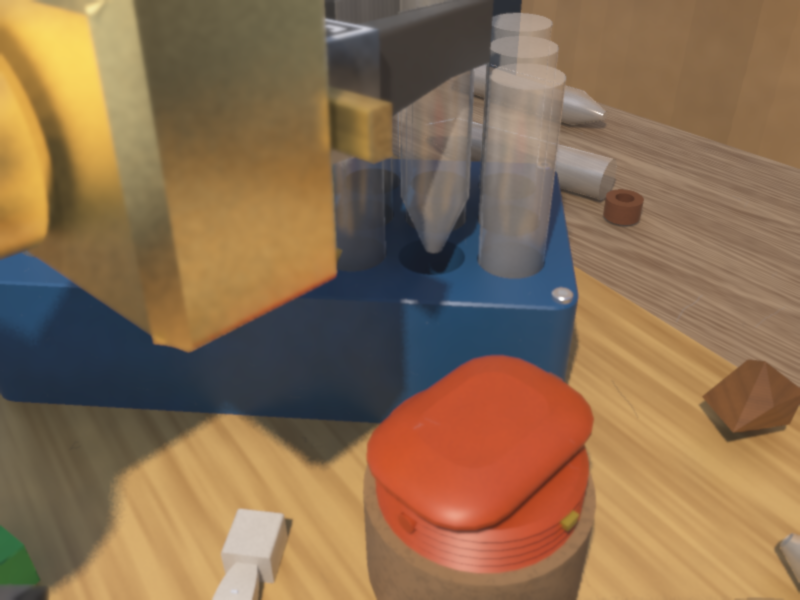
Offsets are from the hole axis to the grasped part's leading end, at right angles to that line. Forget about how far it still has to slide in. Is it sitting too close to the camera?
Yes
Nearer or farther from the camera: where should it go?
farther
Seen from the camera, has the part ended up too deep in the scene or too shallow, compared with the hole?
Too shallow
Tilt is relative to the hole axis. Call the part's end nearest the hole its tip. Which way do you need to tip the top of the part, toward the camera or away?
toward
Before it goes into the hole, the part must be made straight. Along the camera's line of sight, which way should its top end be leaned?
Toward the camera
